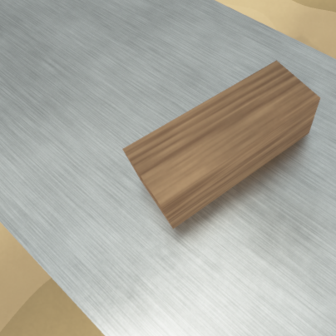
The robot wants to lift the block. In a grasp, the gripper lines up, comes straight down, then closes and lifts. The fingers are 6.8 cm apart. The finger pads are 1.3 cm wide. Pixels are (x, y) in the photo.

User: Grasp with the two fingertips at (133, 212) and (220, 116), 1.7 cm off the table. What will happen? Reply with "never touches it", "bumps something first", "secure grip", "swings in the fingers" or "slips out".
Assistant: bumps something first
